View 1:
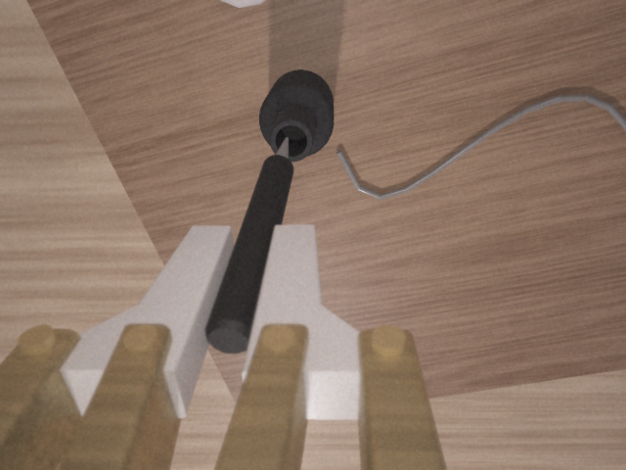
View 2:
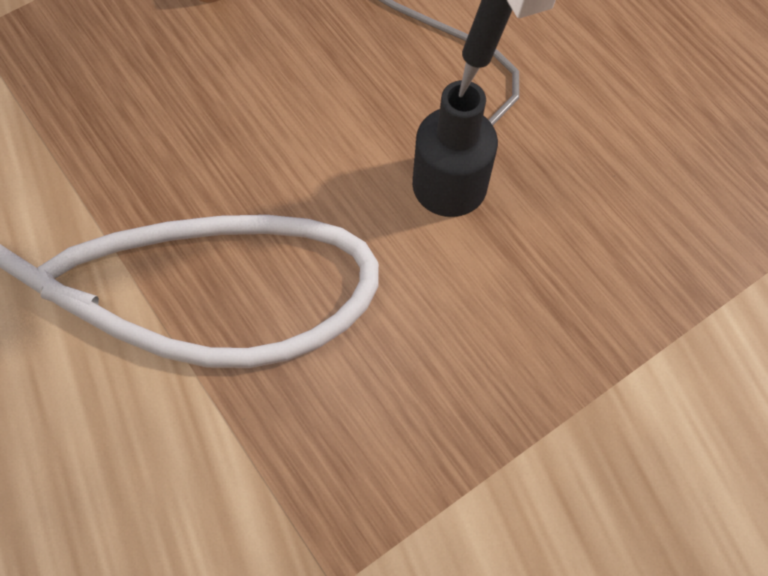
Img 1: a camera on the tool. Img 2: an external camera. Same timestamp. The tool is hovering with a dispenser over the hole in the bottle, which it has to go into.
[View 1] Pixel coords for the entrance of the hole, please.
(291, 141)
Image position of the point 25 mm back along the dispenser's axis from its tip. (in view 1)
(275, 178)
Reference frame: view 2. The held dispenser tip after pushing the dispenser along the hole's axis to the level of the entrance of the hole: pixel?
(459, 102)
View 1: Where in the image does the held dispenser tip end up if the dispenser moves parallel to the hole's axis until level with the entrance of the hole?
(287, 135)
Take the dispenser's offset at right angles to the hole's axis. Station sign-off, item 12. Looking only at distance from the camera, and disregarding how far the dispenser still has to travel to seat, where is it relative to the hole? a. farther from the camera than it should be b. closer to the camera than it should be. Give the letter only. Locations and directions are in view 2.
b
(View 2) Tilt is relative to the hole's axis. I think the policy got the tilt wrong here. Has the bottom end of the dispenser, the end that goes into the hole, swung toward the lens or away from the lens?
toward
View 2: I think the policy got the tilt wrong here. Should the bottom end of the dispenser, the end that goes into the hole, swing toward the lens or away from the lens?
away
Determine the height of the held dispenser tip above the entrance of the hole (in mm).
3
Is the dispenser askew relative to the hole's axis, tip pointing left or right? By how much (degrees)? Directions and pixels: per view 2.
8° left
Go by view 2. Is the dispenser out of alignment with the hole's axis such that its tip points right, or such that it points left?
left
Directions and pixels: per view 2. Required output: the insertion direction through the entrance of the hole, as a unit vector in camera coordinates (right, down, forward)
[-0.01, 0.40, 0.92]
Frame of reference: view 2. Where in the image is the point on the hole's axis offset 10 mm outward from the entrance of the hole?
(467, 78)
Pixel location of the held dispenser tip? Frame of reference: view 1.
(287, 138)
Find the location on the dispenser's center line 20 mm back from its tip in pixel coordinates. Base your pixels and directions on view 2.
(477, 54)
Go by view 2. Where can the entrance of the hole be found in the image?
(463, 97)
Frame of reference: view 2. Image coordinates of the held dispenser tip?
(460, 95)
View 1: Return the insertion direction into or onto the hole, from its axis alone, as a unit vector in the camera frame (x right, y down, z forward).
[0.04, -0.49, 0.87]
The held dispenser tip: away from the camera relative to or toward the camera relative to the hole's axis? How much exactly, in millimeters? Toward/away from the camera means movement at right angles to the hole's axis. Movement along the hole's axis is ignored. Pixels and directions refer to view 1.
2 mm toward
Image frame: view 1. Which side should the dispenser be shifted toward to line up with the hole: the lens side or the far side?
the far side
